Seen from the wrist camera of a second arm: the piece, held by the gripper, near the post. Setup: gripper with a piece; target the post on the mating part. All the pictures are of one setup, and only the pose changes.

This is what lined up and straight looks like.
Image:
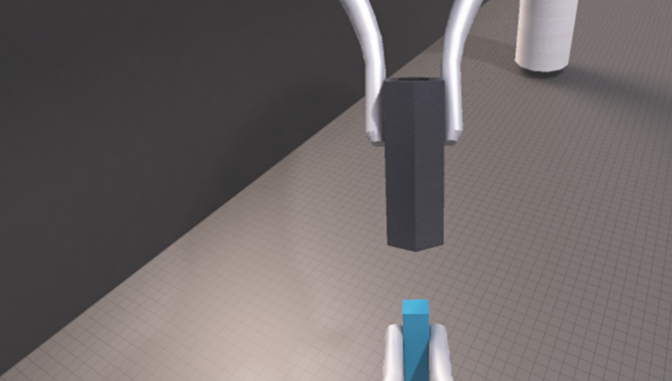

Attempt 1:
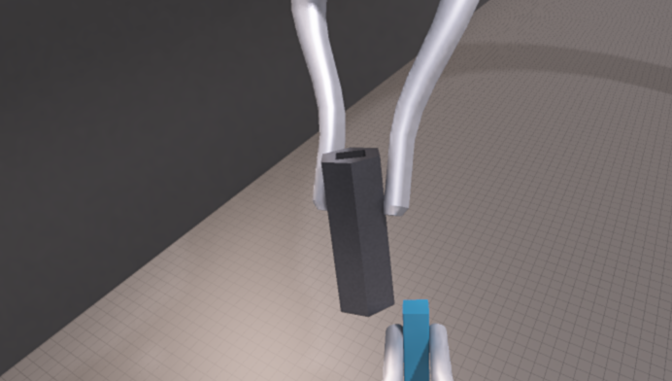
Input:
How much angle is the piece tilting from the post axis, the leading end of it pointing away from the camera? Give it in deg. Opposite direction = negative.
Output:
1

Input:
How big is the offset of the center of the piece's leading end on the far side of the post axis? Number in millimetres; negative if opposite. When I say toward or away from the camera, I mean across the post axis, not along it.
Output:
1.3

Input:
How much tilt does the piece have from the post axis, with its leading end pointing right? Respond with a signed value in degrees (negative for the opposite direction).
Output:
4

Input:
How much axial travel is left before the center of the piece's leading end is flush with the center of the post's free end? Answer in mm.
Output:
1.3 mm

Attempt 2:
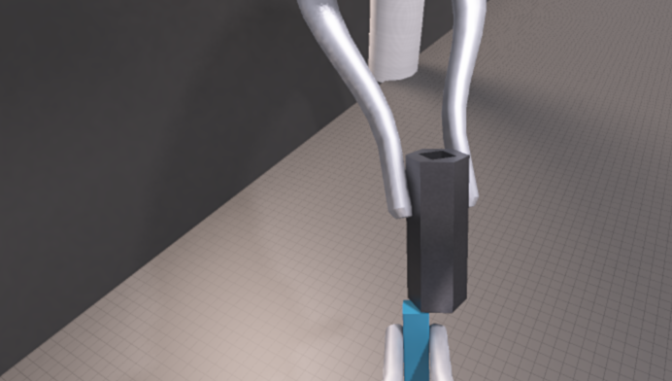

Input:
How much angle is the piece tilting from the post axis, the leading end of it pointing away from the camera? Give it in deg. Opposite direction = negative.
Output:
0

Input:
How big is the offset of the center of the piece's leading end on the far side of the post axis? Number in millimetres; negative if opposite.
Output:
3.2

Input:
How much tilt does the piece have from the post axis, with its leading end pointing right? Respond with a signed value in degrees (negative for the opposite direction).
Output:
0

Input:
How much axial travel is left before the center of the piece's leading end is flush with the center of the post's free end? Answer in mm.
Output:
0.2 mm

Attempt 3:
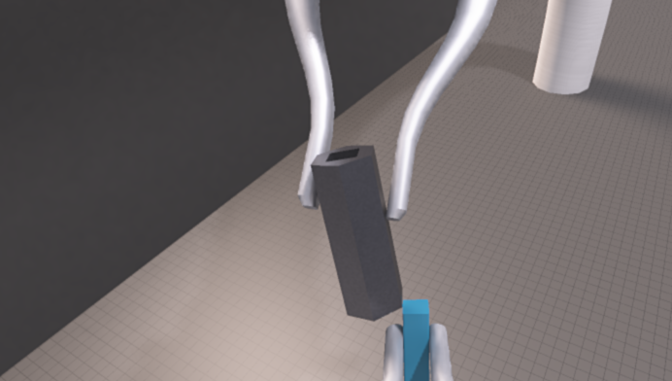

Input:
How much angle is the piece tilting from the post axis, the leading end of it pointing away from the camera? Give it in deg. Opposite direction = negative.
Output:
3

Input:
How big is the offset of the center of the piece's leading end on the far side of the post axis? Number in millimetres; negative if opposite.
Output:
-2.5

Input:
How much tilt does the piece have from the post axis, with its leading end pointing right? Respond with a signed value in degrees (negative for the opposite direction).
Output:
9

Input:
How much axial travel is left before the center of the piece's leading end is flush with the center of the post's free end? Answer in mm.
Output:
2.8 mm

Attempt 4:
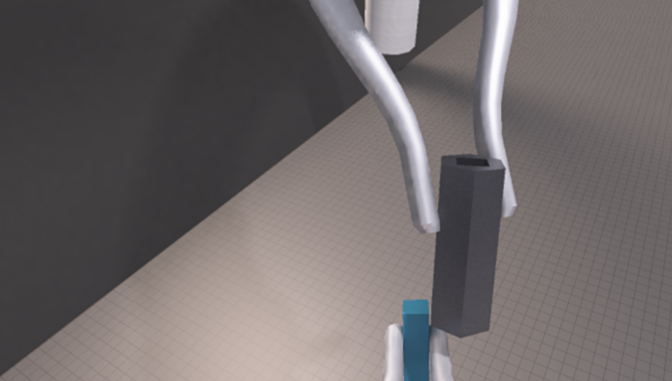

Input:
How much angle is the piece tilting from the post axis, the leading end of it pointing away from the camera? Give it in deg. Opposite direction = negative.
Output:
0

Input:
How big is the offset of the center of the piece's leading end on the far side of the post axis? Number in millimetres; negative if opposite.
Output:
-6.8

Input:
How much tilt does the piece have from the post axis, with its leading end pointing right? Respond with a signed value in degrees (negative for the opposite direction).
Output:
-3

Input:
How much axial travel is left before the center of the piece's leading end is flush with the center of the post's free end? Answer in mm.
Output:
1.2 mm

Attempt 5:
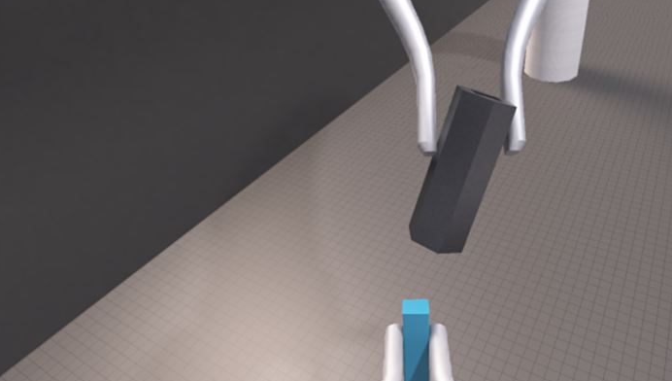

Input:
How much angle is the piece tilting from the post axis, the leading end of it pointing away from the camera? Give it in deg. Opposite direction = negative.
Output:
1

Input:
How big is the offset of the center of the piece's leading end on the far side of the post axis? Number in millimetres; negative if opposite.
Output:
4.4

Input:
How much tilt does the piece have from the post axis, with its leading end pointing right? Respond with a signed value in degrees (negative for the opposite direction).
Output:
-18

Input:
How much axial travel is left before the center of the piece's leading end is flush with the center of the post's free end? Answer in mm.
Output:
15.5 mm

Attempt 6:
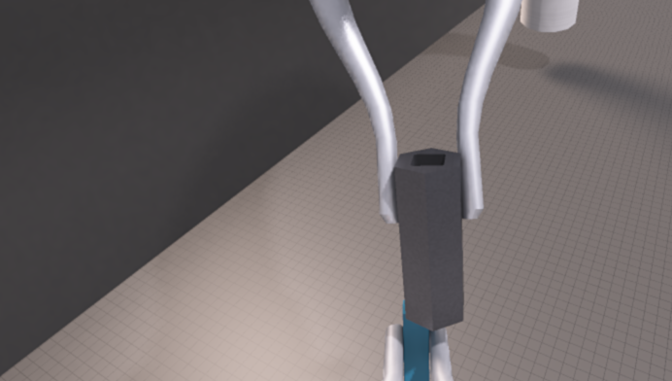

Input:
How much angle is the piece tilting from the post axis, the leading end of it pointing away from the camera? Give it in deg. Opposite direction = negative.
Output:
6

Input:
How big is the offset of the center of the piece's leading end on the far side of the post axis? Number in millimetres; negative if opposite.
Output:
-5.5

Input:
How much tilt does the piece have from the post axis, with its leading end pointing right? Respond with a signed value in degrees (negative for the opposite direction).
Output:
3

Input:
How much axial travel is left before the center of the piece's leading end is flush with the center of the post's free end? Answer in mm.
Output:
2.5 mm

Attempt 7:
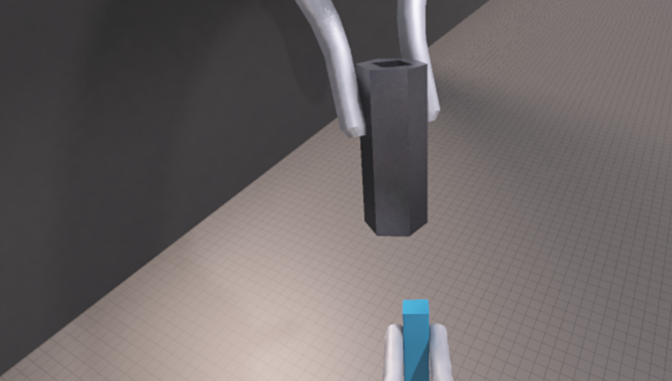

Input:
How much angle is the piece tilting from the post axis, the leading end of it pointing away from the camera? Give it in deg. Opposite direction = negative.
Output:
7

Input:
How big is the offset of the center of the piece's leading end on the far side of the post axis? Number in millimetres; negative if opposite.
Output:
0.7

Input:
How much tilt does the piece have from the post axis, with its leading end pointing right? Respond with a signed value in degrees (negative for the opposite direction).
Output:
0

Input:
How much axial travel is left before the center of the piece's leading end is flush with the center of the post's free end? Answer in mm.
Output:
21.5 mm
